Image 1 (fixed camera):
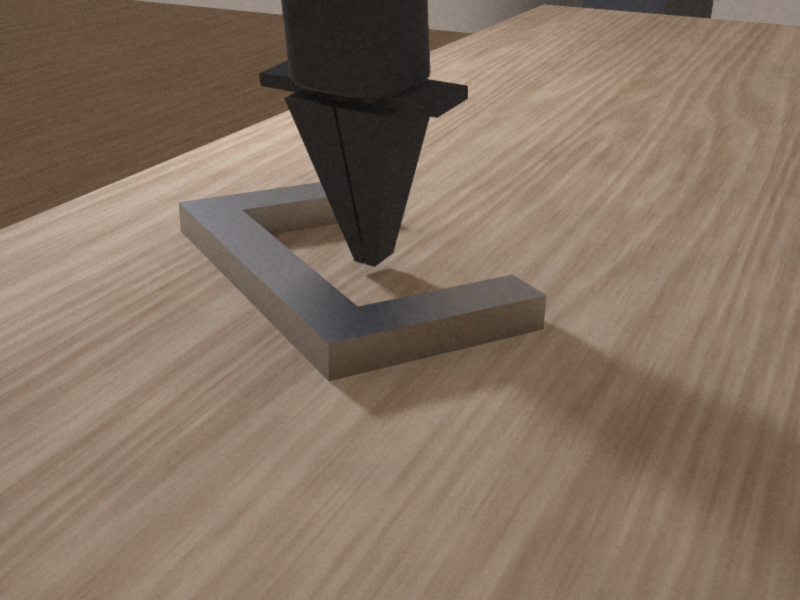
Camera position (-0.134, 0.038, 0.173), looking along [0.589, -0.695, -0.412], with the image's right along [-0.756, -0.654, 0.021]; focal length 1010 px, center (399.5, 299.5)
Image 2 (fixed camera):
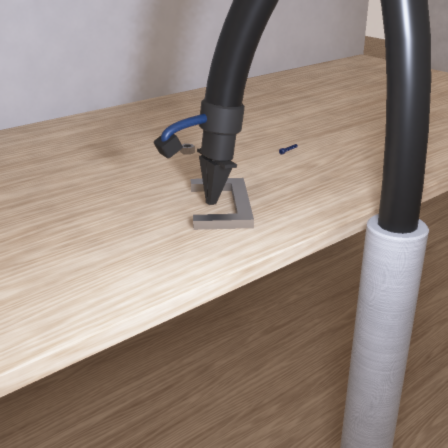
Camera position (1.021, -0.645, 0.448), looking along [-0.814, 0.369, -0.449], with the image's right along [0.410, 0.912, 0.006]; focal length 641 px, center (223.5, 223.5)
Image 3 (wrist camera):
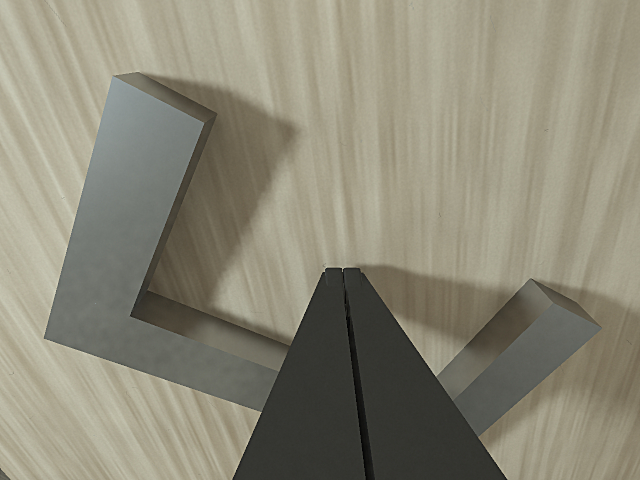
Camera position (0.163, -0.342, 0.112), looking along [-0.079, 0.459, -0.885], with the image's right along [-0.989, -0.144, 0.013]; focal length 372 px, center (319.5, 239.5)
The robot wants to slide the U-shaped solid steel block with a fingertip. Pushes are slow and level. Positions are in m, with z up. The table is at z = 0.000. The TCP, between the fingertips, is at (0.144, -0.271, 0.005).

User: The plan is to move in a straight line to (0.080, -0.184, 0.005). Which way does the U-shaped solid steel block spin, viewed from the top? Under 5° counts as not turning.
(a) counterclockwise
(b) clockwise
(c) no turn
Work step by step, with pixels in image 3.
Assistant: The push goes from (341, 283) to (445, 451).
In image 3, it goes mostly down.
The center of mass is at (306, 344).
The push's line passes right of the center of mass.
Pushing down, right of the center of mass, turns it clockwise.
Answer: b

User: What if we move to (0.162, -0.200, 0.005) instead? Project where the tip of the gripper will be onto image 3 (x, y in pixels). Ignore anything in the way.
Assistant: (272, 413)

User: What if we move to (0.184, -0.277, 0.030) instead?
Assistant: (204, 298)

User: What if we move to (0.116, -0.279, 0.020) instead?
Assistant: (439, 297)

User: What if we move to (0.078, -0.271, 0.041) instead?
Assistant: (584, 383)

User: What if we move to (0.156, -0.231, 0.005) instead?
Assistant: (293, 363)
